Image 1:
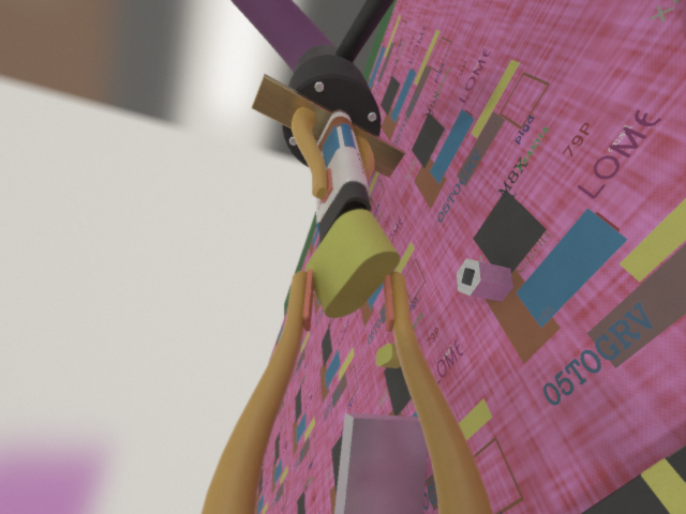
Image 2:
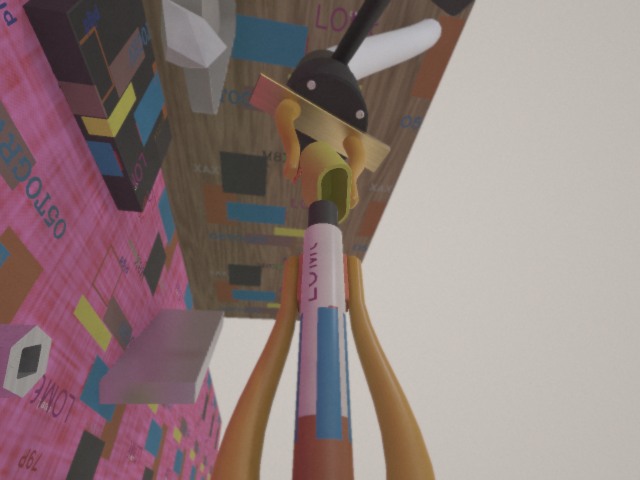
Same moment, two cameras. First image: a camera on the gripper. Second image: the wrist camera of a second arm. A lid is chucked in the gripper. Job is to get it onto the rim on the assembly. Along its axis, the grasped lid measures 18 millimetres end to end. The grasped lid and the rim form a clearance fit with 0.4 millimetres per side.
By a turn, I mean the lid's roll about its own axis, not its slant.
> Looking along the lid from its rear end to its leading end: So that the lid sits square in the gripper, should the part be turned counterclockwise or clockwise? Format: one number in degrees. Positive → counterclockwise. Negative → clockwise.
+33
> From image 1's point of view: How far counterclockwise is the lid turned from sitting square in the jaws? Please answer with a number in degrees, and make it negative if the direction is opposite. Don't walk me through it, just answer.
-33
